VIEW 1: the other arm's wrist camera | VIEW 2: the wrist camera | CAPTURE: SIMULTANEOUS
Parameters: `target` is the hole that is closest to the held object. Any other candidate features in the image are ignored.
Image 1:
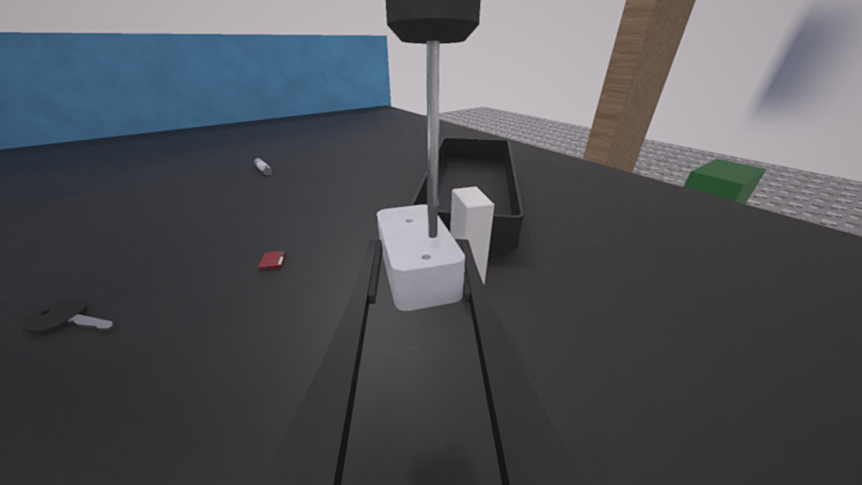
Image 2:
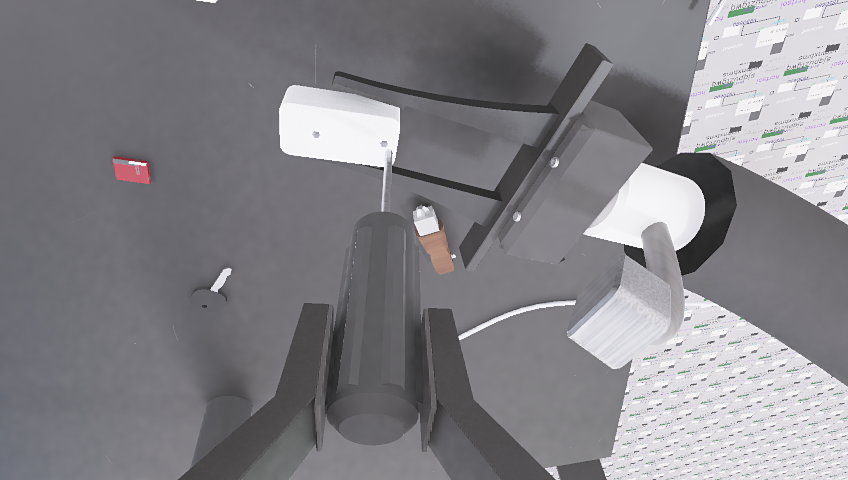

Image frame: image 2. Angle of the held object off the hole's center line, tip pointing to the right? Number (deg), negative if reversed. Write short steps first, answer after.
Tip at (389, 151)
50 mm back along its center line: (384, 232)
If it were straight, that would be at (386, 235)
The difference has a component of 2.9 px to the left
At about 3.09 px/mm, that's 2.9 / 3.09 = 0.9 mm
Its rear end leans asin(0.9 / 50) = 1° that way, so its tip points to the right
So: 1
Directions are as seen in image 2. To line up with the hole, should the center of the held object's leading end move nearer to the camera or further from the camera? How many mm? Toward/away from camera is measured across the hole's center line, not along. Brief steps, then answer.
Image 2: tip at (389, 151), hole at (384, 144)
Image 1: tip at (432, 236), hole at (426, 257)
Let g be the gap along the axis, d the offset away from image 2's camera, and s the offset to the right in image 2
s ≈ 2.1 mm
In image 2 it looks 3.0 mm out along the axis: 0.52 g + 0.85 d - 0.01 s = 3.0
In image 1 it looks 6.1 mm out along the axis: 0.85 g - 0.17 d - 0.5 s = 6.1
Solving: g = 8.1 mm, d = -1.4 mm
So: 1.4 mm further
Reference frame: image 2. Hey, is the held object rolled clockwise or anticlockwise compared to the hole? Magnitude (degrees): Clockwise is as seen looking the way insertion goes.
Can't tell exactly from this view: probably between 7° clockwise and 25° anticlockwise. I'd look again from closer, or from another side.
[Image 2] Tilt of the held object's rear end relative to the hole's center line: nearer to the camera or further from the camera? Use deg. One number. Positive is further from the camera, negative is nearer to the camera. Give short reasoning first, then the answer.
If it were straight, the held object would be seen about 32° from end-on
It's seen about 31° from end-on
Its rear end leans 32 - 31 = 1° nearer to the camera, so its tip points further from the camera
So: -1
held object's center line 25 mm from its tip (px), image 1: (432, 151)
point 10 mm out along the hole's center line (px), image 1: (425, 229)
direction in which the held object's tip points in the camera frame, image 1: [0.00, 0.87, 0.49]
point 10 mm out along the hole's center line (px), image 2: (383, 157)
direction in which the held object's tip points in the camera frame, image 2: [-0.02, -0.66, 0.75]
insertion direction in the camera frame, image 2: [-0.04, -0.68, 0.73]
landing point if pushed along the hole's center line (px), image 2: (389, 141)
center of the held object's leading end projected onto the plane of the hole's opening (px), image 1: (432, 259)
